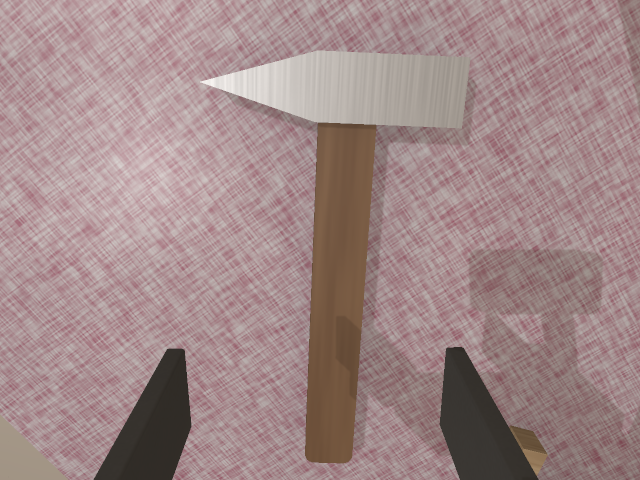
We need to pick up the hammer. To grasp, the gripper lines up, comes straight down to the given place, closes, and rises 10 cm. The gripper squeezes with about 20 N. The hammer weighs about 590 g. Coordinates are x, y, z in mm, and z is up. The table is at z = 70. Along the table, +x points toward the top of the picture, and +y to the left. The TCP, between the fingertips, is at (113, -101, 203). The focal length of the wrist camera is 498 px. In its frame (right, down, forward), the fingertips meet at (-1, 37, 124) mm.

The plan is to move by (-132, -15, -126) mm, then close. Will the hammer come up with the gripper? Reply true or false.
false
